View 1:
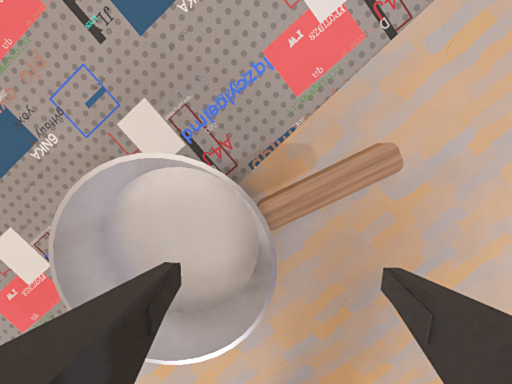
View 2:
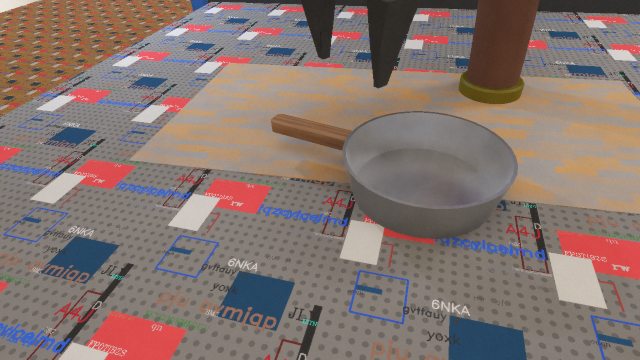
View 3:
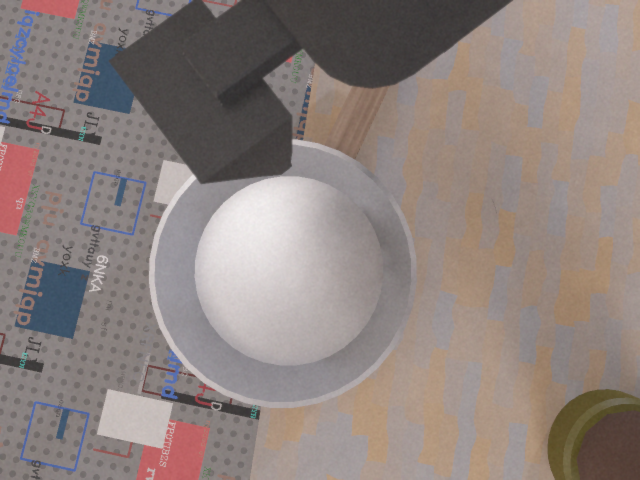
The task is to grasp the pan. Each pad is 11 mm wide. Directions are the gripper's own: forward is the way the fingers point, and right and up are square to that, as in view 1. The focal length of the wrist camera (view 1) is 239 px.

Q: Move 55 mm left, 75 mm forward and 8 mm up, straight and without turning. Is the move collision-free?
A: No.
